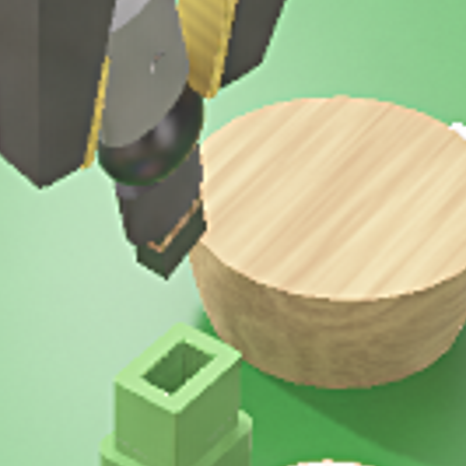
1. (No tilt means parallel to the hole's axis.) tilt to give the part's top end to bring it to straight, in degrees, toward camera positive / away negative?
-21°
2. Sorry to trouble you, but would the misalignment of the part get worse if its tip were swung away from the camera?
Yes
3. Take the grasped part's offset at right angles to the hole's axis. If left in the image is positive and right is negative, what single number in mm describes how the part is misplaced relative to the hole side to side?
+1.0 mm
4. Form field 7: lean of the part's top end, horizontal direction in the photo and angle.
Left, 6°
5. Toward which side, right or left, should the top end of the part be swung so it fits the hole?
right
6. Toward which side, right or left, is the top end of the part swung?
left
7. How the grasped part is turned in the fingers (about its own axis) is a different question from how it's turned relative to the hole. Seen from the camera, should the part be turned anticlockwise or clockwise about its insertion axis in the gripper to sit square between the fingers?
Clockwise
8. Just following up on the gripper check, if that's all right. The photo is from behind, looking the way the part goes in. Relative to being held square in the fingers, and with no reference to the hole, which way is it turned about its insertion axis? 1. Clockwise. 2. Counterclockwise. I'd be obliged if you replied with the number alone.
2
